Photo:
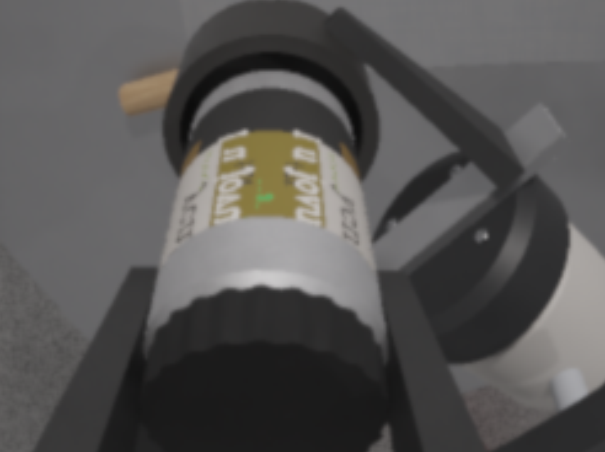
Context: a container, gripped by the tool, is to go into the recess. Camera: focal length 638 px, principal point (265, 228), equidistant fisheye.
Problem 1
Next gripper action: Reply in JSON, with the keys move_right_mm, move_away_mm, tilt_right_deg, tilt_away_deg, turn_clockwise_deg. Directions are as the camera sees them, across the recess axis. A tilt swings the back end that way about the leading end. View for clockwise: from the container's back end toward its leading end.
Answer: {"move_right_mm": -0.2, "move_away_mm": 0.4, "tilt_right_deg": 0, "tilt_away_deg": 0, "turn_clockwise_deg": 0}

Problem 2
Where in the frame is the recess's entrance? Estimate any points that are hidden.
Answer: (271, 137)

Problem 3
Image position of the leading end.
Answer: (271, 140)

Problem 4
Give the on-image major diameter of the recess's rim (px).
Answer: 184

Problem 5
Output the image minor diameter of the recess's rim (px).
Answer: 158

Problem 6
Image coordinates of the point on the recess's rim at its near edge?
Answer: (273, 51)

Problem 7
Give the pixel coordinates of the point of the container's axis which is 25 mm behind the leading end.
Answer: (270, 191)

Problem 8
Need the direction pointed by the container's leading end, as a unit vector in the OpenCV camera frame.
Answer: [0.02, -0.62, 0.79]

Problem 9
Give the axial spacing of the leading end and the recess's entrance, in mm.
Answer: 3.0

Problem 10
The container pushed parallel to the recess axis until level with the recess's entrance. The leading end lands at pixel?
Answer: (271, 135)

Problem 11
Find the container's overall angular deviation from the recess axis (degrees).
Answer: 0

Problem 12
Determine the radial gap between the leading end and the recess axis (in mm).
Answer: 0.5
